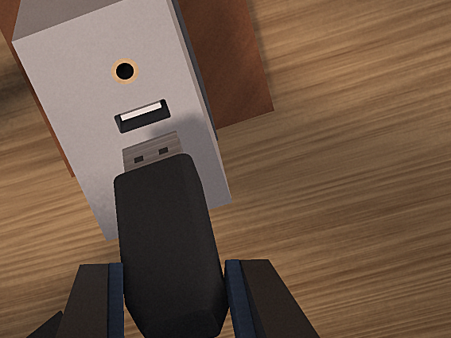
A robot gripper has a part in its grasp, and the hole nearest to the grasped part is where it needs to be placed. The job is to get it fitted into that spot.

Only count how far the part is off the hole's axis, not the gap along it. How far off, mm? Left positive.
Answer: -1.3 mm

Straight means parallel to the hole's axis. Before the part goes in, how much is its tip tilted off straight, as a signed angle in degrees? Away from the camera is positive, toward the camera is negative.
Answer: -5.0°

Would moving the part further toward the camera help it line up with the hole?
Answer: No

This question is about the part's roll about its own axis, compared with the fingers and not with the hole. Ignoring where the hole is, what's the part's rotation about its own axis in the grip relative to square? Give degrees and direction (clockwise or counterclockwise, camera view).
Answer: 19.2° counterclockwise

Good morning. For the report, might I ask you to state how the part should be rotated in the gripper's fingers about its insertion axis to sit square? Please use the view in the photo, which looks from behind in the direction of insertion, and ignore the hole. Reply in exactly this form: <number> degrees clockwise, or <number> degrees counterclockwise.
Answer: 19.2 degrees clockwise

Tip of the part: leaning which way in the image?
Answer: Left
